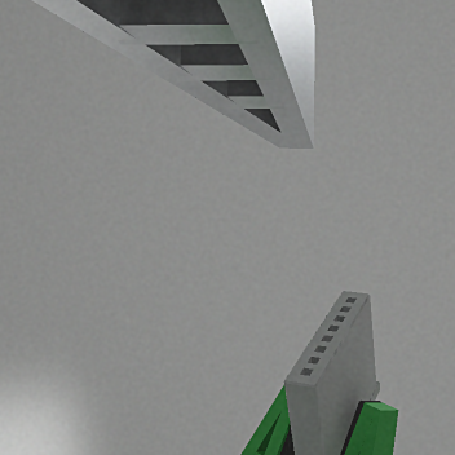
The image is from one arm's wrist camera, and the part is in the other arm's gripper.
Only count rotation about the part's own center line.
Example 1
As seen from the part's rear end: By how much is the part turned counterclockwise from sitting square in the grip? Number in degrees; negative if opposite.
-18
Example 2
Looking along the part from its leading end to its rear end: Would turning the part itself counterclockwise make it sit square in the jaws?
no
